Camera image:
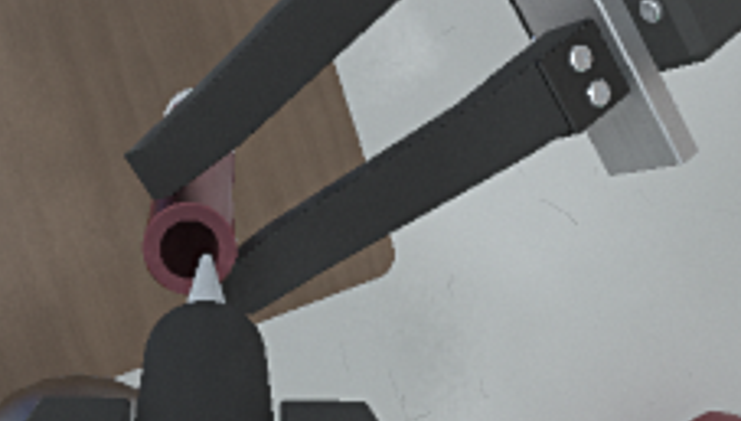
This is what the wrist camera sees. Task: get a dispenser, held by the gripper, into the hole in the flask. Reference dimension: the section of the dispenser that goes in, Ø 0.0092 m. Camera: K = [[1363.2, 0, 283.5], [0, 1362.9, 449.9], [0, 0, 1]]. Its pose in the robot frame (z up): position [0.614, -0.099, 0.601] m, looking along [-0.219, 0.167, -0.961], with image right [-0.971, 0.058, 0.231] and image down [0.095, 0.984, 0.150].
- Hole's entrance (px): [189, 249]
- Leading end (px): [206, 259]
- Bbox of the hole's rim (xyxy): [159, 219, 219, 279]
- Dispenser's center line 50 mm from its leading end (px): [205, 349]
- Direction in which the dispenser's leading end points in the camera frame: [-0.05, -0.38, 0.93]
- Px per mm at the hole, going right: 5.7
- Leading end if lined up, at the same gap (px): [189, 257]
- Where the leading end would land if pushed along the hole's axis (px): [206, 251]

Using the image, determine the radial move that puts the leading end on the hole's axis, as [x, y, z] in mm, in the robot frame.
[2.9, -0.5, -0.5]

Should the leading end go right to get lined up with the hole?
No

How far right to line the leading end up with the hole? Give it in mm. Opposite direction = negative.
-3

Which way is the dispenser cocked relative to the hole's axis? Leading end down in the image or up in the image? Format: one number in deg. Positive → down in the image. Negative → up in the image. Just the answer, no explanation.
-1.4

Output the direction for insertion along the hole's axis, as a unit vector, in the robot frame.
[-0.19, -0.19, -0.96]
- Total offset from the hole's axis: 3 mm
